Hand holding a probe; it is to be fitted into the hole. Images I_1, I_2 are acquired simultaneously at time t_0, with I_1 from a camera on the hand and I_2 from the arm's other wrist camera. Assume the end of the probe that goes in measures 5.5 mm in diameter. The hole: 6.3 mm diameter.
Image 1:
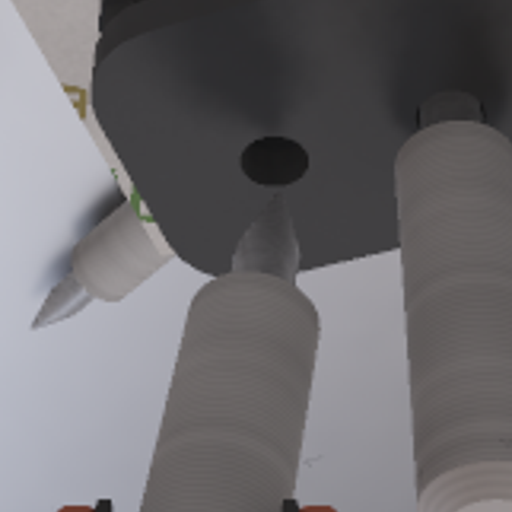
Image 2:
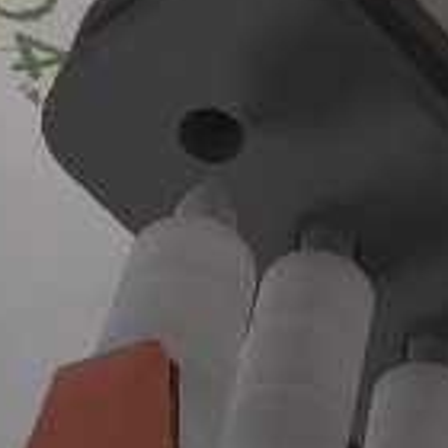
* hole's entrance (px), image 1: (274, 161)
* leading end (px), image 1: (279, 195)
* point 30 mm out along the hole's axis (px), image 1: (275, 416)
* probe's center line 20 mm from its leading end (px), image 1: (249, 346)
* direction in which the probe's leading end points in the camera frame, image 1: [0.16, -0.72, 0.67]
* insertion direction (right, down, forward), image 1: [0.03, -0.80, 0.60]
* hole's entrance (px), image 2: (211, 136)
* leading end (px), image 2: (218, 176)
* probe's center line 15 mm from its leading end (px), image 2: (194, 259)
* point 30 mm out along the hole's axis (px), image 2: (140, 350)
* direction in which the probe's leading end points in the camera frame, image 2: [0.16, -0.57, 0.81]
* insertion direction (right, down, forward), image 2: [0.21, -0.68, 0.70]
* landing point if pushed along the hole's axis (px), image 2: (230, 135)
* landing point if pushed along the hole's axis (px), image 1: (279, 146)
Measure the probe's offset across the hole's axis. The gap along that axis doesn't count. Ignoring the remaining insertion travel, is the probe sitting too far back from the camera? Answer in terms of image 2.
No.
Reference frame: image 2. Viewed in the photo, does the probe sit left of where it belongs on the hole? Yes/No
No
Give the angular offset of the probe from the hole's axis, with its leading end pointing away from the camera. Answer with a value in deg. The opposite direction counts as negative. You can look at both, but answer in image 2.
10
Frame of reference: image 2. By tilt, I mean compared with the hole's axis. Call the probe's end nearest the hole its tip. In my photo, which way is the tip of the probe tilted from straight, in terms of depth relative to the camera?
Away from the camera
